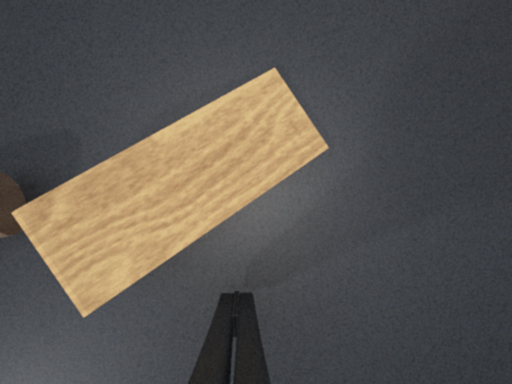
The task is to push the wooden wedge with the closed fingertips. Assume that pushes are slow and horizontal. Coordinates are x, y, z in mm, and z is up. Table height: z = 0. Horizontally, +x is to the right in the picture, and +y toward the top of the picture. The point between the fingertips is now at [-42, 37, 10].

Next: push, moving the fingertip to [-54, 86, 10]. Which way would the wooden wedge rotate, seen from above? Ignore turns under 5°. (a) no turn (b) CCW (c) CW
b

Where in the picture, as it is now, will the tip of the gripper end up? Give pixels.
[211, 192]

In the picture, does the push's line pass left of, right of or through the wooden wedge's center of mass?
Right of it

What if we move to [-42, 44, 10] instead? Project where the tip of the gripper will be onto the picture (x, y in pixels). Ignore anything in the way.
[238, 284]

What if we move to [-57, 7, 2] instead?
[206, 359]

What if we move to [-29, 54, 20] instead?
[266, 268]
